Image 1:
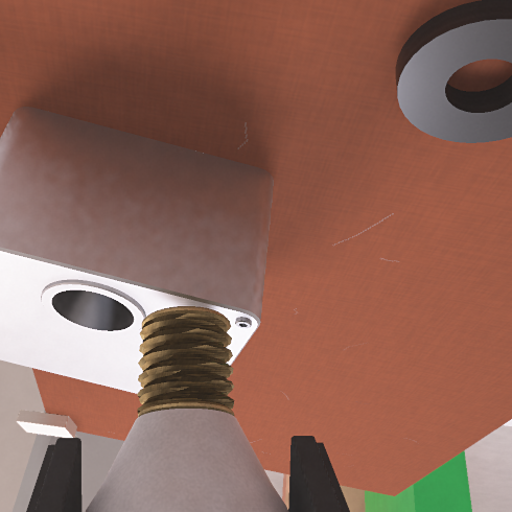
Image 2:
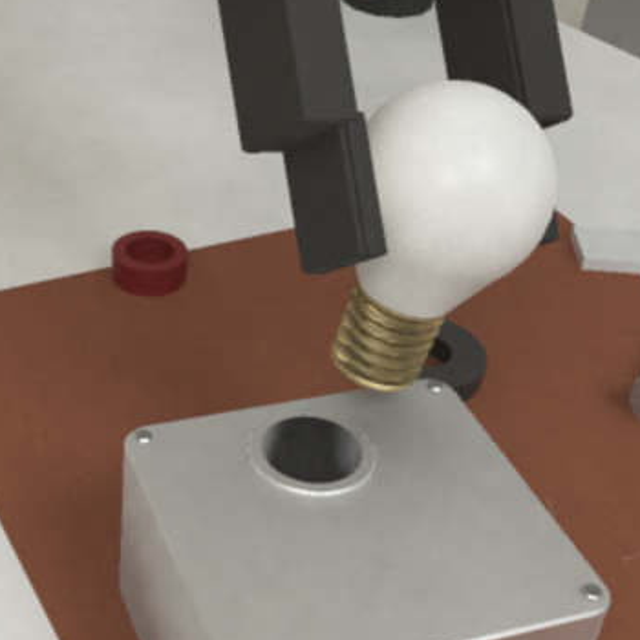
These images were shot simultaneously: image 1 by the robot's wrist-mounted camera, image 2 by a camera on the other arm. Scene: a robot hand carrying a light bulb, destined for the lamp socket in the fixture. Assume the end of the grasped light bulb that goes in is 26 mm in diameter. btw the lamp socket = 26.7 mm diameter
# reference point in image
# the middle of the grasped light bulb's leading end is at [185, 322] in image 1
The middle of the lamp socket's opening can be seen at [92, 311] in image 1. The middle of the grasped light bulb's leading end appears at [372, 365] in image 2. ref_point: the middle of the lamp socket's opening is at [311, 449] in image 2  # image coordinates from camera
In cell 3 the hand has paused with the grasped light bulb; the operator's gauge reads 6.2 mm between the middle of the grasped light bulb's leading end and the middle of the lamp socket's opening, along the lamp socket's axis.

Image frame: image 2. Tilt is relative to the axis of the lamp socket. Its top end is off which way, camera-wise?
Away from the camera.

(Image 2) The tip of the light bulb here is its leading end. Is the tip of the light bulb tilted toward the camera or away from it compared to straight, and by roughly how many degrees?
Toward the camera, 3.5°

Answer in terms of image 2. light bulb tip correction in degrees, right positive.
10.6

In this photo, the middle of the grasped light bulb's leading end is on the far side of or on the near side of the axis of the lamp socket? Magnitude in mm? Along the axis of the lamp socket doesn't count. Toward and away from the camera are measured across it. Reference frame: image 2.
far side, 32.6 mm

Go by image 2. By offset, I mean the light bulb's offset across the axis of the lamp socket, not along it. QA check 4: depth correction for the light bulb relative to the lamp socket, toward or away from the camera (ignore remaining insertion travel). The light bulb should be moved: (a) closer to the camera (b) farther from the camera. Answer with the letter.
a

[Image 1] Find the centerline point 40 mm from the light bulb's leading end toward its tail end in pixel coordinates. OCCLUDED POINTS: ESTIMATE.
[186, 483]

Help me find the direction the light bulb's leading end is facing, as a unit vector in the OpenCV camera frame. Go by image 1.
[-0.01, -0.78, 0.62]

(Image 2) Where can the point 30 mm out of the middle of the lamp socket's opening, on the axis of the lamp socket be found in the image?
[325, 358]

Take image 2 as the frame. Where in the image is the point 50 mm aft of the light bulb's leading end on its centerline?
[436, 212]

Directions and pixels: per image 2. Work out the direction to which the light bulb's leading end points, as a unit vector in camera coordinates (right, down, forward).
[-0.24, 0.79, 0.57]

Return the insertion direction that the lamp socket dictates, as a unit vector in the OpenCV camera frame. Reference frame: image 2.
[-0.05, 0.80, 0.60]

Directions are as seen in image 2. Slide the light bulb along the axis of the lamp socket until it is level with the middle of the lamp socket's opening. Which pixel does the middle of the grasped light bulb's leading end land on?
[369, 382]

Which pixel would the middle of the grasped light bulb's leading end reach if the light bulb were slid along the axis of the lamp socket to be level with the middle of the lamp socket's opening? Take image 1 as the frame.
[189, 302]
